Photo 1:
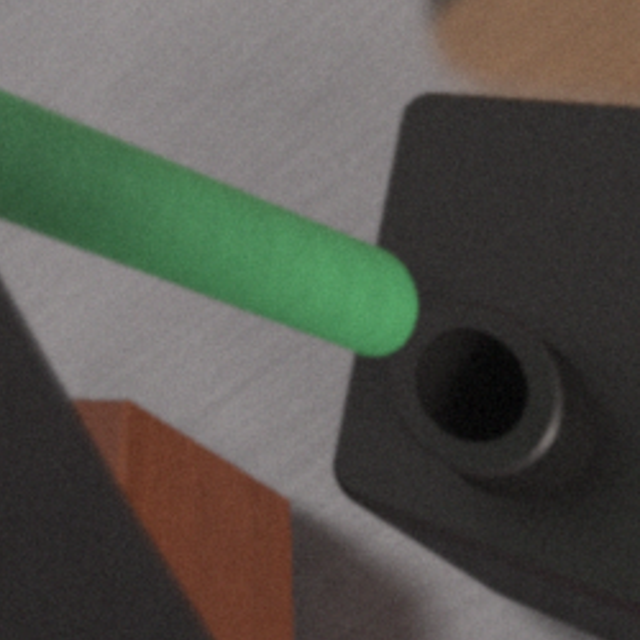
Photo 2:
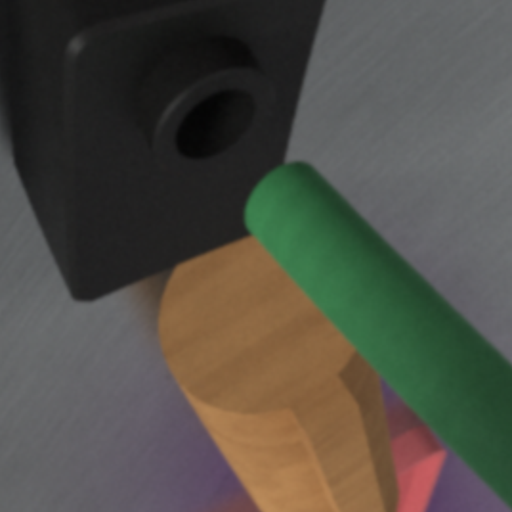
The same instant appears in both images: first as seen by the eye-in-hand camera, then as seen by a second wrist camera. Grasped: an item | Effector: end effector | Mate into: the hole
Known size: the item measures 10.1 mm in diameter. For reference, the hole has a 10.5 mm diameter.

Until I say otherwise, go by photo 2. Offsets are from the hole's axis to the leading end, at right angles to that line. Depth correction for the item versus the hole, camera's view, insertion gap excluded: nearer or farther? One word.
nearer
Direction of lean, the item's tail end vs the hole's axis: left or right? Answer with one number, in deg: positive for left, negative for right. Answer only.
-8
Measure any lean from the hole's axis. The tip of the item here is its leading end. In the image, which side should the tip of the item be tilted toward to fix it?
Right
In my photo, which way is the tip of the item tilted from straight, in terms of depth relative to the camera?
Away from the camera
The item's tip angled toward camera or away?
away
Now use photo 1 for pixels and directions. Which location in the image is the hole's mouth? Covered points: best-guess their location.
[469, 383]
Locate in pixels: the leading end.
[367, 299]
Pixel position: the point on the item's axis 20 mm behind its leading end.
[220, 241]
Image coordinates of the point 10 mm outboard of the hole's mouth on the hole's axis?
[409, 340]
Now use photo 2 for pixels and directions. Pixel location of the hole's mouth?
[215, 124]
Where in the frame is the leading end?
[282, 199]
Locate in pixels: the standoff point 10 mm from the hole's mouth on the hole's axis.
[251, 184]
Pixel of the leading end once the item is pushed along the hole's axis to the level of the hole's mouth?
[240, 130]
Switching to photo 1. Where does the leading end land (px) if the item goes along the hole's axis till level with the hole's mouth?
[436, 349]
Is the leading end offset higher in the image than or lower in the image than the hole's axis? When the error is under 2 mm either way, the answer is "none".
none
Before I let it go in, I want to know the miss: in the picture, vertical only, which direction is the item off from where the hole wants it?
Up
